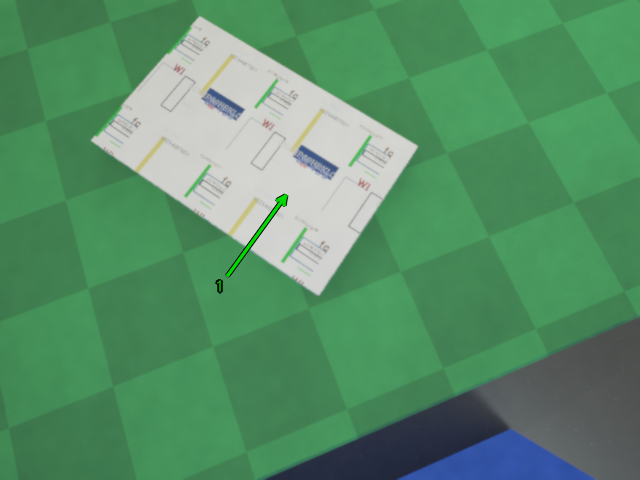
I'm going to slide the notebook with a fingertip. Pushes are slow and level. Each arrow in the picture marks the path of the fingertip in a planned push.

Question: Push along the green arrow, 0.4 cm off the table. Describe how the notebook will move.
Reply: It slides, and turns counterclockwise by about 20° (seen from above).
